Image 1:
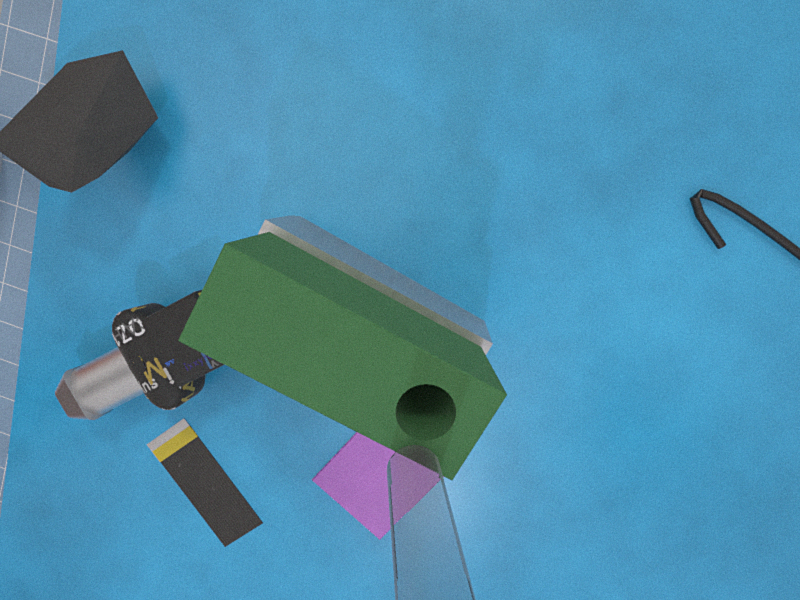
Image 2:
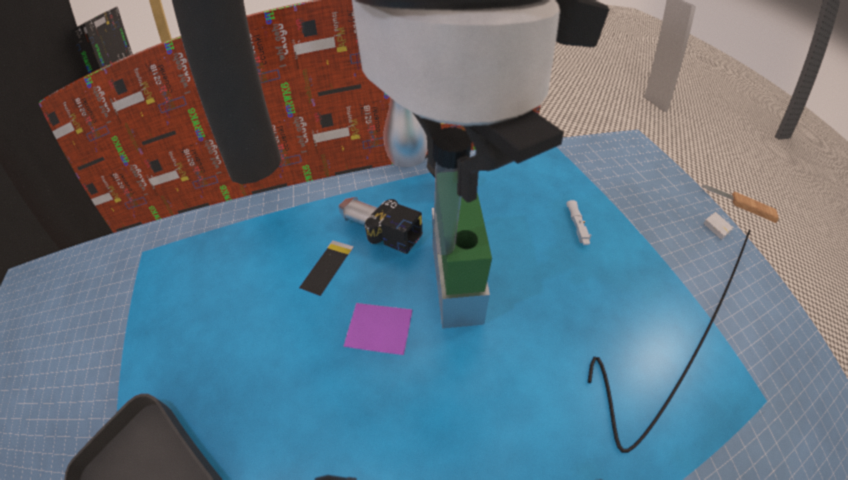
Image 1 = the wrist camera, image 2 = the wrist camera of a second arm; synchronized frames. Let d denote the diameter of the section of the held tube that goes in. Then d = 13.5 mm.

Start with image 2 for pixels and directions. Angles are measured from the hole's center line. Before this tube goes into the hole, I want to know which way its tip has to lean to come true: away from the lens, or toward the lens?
Toward the lens
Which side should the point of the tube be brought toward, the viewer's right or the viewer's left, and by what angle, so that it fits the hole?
The viewer's right, 2°
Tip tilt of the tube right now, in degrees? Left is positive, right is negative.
+2°
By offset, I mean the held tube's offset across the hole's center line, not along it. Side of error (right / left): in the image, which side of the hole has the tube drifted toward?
Left
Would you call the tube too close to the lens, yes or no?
Yes
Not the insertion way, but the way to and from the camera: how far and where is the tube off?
6.9 mm too close to the camera
